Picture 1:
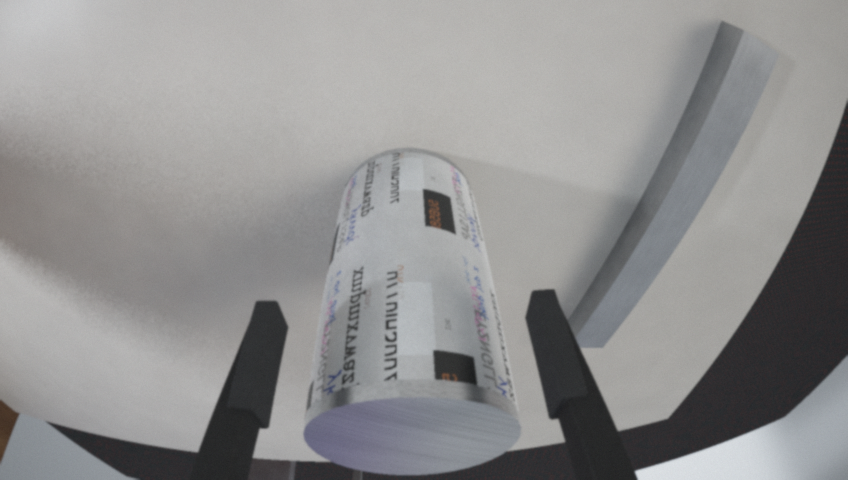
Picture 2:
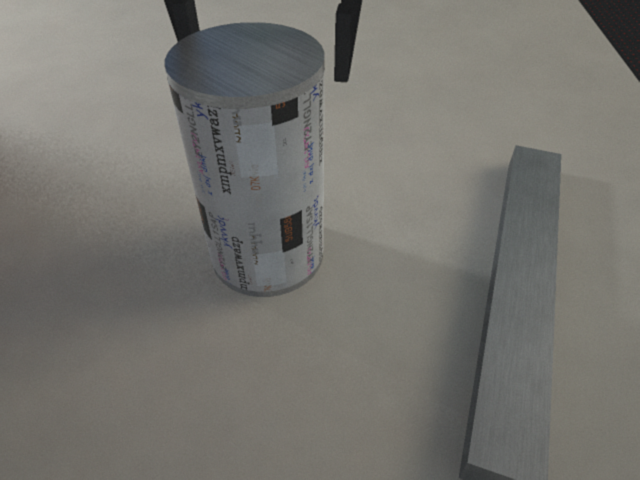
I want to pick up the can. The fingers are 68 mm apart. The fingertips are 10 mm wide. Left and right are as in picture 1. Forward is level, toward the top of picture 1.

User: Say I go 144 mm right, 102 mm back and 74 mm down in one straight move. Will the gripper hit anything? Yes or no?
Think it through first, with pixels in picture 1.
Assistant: Path of the gripper's tip: (404, 311) to (636, 310)
Height above the table: 97 mm to 23 mm
After 13 mm, a finger hits the can at (316, 416).
Answer: Yes
